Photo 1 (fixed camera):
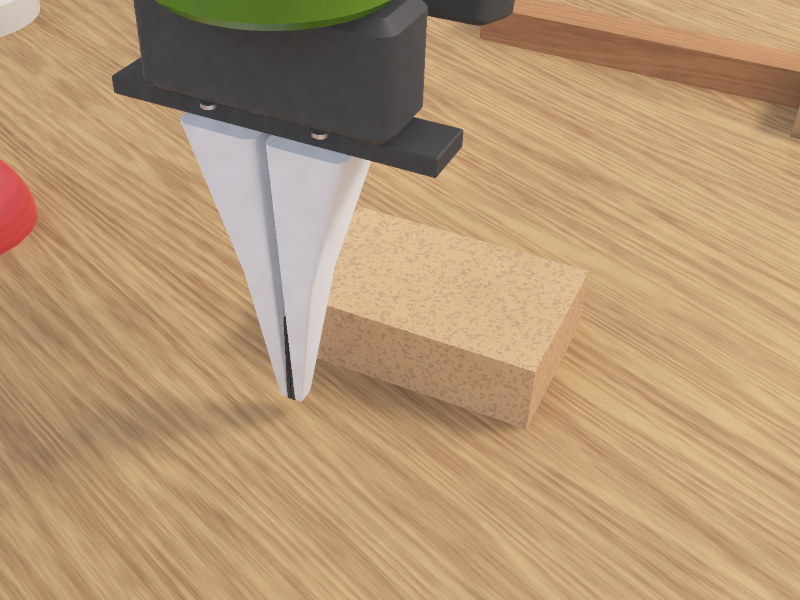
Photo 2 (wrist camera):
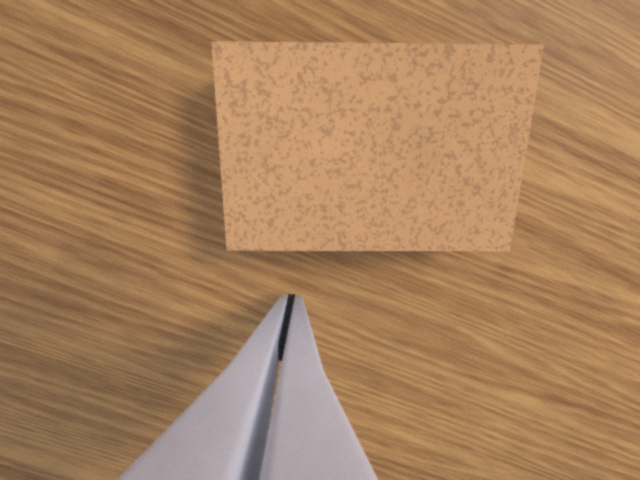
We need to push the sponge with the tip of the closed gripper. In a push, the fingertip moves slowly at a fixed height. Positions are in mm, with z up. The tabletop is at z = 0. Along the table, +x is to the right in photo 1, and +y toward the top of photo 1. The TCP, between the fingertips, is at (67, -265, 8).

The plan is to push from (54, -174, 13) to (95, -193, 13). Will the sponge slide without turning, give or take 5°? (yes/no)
no
